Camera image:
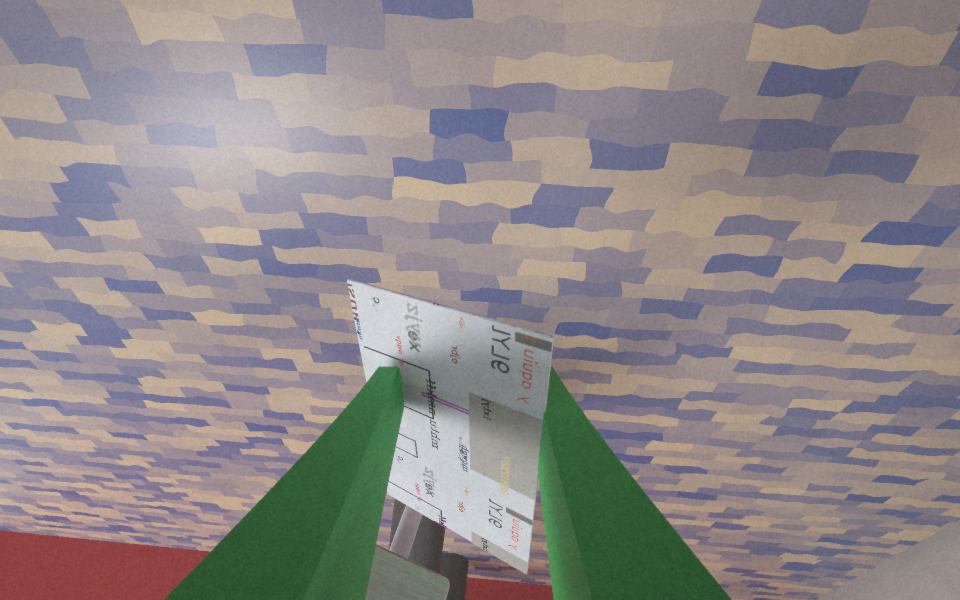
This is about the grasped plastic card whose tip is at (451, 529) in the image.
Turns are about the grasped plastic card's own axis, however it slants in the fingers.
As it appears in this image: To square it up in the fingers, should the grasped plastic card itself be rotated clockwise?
No
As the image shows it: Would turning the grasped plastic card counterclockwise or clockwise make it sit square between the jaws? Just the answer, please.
Counterclockwise
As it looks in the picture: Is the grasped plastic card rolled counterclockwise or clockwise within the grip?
Clockwise
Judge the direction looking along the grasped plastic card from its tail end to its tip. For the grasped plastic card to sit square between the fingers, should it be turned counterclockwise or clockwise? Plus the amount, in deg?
28° counterclockwise
